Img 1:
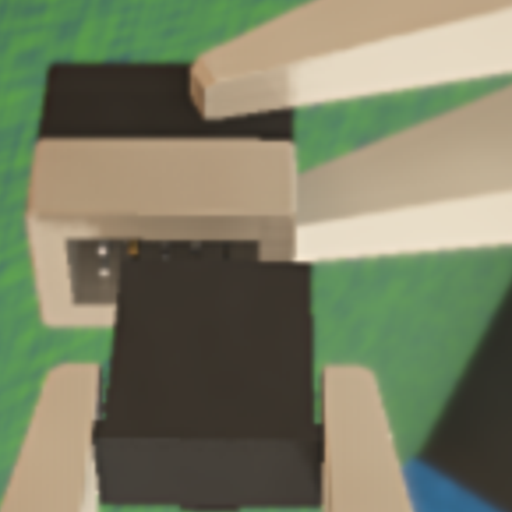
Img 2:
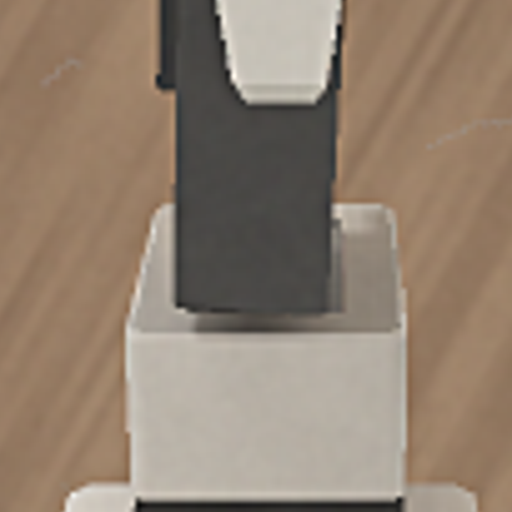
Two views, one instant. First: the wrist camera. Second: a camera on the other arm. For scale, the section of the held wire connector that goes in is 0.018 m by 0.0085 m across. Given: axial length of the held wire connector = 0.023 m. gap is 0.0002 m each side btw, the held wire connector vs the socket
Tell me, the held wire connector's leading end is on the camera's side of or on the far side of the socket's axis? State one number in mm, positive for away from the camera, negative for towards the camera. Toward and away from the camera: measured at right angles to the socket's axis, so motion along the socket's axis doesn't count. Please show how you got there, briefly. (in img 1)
Img 1: leading end at (217, 291), socket at (164, 273)
Img 2: leading end at (254, 264), socket at (270, 262)
Let g be the gap along the axis, d the offset away from img 1's camera, and s the offset to the right in img 1
s ≈ 5.2 mm
In img 1 it looks 1.4 mm out along the axis: 0.7 g + 0.71 d - 0.02 s = 1.4
In img 2 it looks -0.9 mm across the axis (right is positive): -1.0 d - 0.08 s = -0.9
Solving: g = 1.7 mm, d = 0.5 mm
=> 0.5

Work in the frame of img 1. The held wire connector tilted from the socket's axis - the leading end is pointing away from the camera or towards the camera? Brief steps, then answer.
If it were straight, the held wire connector would be seen about 45° from end-on
It's seen about 42° from end-on
Its rear end leans 45 - 42 = 3° towards the camera, so its leading end points away from the camera
=> away

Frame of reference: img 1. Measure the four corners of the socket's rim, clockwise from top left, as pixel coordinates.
(64, 238), (259, 239), (258, 306), (73, 305)

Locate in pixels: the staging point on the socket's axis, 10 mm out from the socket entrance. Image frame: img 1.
(159, 349)

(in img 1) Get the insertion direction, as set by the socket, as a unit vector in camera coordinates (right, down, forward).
[0.00, -0.78, 0.63]

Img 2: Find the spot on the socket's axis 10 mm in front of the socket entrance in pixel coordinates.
(268, 101)

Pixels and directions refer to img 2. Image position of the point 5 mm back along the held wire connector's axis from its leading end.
(257, 181)

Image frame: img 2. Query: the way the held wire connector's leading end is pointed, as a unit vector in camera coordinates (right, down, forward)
[-0.05, 0.90, 0.44]

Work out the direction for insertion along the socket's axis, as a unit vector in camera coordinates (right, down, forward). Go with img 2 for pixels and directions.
[0.00, 0.89, 0.45]

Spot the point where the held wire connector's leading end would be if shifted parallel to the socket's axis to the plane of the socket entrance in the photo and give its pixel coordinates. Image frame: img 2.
(255, 290)

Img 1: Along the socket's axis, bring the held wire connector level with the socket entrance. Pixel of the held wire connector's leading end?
(217, 279)

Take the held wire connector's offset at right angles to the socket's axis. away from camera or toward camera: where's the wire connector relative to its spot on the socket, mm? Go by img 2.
toward camera, 5.2 mm

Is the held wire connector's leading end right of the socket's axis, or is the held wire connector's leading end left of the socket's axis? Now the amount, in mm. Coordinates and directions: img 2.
left, 0.9 mm
